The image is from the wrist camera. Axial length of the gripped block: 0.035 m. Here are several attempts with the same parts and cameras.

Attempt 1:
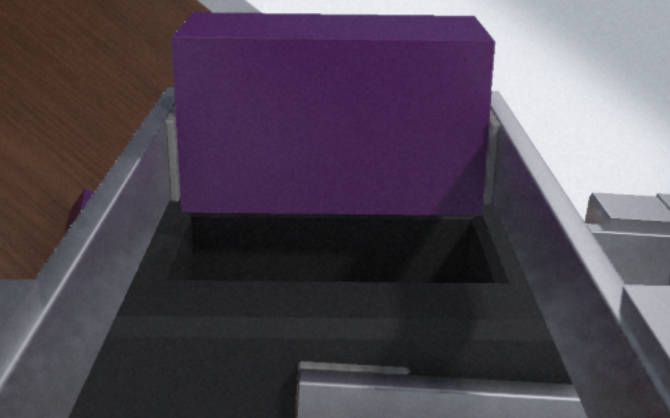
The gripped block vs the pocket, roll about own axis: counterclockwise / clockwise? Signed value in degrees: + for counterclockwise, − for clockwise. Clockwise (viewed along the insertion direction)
0

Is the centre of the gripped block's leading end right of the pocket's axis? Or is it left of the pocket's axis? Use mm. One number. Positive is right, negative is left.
0

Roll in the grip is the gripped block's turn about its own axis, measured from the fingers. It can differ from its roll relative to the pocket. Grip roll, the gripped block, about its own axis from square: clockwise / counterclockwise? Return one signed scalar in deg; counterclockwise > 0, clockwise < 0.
0

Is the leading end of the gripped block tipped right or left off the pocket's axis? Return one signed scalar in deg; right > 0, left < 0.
0

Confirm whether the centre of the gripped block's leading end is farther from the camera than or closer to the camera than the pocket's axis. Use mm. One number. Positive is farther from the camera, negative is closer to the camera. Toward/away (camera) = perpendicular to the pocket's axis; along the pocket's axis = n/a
0
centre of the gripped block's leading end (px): (332,191)
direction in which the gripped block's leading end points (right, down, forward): [-0.01, 0.95, 0.30]

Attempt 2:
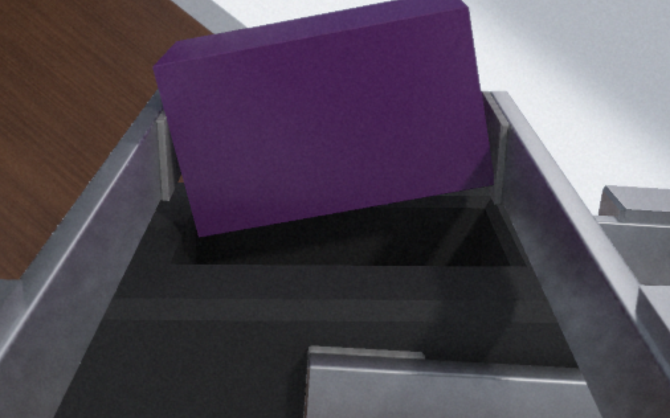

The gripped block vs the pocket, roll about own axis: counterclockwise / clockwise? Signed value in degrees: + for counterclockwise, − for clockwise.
0

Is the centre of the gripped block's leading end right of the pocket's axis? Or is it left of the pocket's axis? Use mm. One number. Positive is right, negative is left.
1

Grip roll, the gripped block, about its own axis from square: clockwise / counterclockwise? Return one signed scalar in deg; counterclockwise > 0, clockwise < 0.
0

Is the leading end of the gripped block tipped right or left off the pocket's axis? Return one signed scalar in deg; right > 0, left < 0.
12

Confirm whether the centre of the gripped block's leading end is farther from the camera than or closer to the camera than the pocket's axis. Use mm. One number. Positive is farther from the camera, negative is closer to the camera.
3
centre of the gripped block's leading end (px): (345,190)
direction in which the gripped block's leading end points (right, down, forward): [0.19, 0.95, 0.26]

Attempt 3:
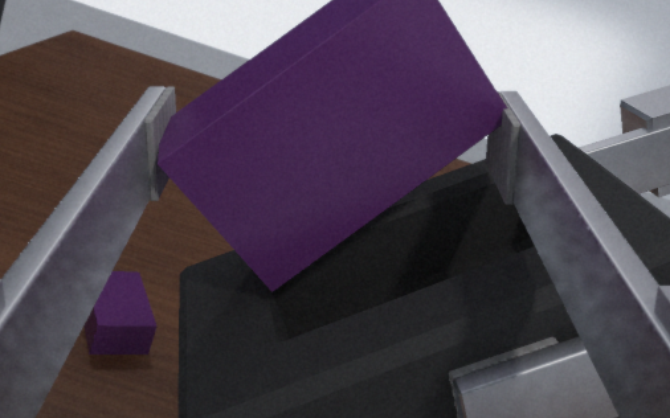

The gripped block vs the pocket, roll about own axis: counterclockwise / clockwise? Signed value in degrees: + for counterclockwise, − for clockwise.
1

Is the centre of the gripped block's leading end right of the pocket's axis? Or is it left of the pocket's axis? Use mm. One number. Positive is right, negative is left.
-4

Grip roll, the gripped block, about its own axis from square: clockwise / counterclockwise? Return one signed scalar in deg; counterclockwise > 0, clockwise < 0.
14

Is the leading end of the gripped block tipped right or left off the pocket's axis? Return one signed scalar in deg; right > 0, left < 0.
18

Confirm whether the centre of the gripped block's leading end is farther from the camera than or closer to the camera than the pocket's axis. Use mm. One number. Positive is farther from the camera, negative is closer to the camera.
7
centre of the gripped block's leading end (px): (380,183)
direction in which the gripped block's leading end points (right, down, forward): [0.55, 0.76, 0.35]

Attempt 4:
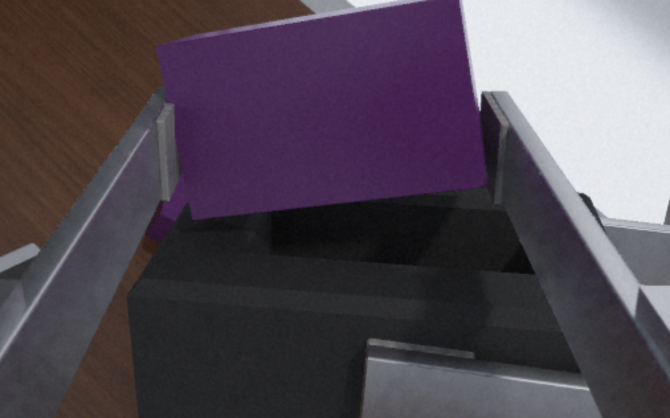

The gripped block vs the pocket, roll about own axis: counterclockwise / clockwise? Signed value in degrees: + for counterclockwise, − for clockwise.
-3

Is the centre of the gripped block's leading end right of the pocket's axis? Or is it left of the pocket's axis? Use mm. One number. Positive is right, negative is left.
-13

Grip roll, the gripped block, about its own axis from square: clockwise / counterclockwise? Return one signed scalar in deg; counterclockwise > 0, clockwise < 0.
-11

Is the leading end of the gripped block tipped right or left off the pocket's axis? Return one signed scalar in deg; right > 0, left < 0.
11

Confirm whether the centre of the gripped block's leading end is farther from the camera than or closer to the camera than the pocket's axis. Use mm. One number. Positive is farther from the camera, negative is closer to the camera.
-7
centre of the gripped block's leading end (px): (343,188)
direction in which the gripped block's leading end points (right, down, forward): [0.18, 0.98, 0.13]

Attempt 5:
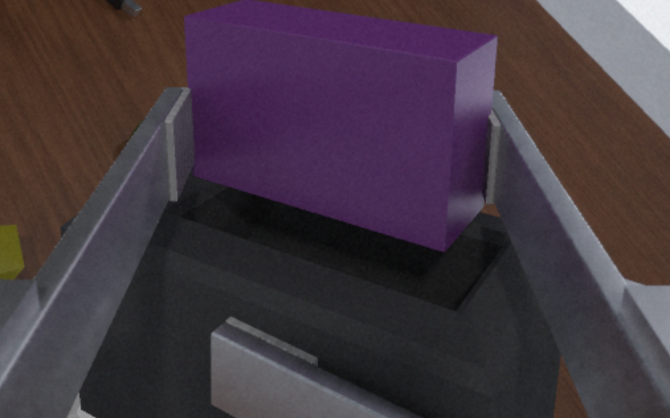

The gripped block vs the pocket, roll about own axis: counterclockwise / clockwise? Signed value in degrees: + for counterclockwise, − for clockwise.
0

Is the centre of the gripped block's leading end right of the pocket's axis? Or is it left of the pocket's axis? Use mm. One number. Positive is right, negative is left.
-1

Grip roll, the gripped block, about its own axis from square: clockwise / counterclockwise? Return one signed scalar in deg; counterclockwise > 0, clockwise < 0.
-31

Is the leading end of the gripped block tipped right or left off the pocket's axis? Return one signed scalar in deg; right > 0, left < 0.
0

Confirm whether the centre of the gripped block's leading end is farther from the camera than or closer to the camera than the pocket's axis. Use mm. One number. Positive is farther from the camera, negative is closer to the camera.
-1
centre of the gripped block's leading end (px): (332,191)
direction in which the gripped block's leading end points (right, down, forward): [-0.01, 0.95, 0.30]

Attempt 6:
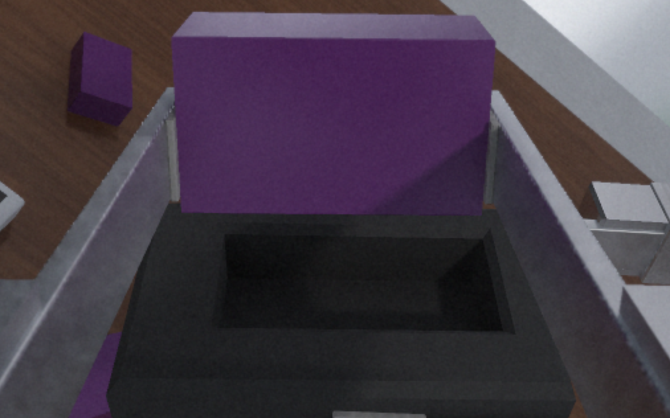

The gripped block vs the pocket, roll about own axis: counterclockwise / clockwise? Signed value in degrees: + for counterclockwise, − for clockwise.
-1

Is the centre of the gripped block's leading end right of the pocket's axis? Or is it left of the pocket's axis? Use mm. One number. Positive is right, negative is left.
-7

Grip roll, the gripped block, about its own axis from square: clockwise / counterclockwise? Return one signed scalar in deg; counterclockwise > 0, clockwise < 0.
0

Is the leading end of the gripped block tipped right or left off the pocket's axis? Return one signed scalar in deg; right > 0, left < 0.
3

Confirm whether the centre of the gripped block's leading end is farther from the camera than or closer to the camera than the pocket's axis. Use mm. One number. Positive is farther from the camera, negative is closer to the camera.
-2
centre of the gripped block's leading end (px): (332,191)
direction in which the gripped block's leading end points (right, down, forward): [-0.01, 0.95, 0.30]

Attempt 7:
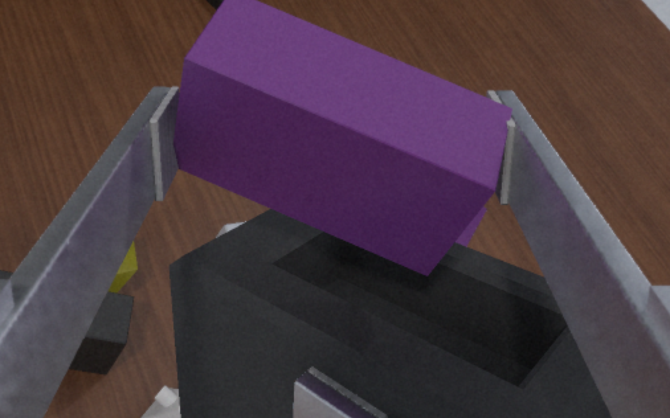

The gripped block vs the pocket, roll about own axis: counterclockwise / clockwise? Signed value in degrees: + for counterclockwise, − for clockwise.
25

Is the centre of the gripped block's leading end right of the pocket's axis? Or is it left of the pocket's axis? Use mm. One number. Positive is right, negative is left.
-22

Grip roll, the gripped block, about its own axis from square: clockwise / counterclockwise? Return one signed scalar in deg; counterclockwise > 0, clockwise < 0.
-18

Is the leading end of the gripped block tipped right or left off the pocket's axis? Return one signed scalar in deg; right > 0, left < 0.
-15
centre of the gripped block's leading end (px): (313,183)
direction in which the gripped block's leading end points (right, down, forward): [-0.24, 0.63, 0.74]

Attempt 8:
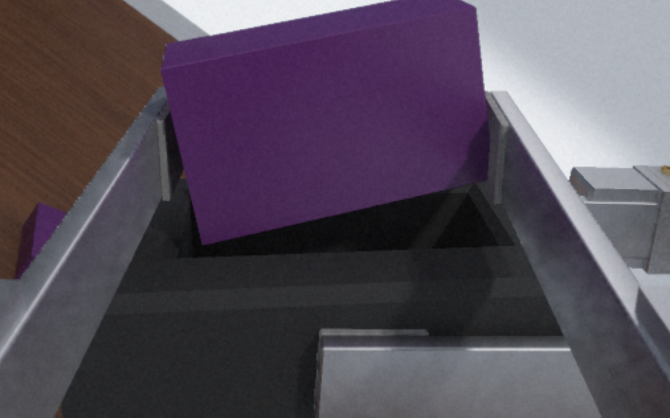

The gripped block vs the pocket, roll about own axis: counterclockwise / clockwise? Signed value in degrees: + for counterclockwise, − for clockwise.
5

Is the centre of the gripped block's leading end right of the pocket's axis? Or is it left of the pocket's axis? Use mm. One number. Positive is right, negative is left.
1

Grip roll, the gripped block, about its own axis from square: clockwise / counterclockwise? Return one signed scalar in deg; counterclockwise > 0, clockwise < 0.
10

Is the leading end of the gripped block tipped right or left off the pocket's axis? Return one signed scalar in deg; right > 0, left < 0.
10

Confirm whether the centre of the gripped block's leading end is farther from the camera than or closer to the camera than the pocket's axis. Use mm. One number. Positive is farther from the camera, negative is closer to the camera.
-3
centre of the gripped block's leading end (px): (342,190)
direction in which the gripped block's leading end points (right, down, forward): [0.16, 0.95, 0.29]
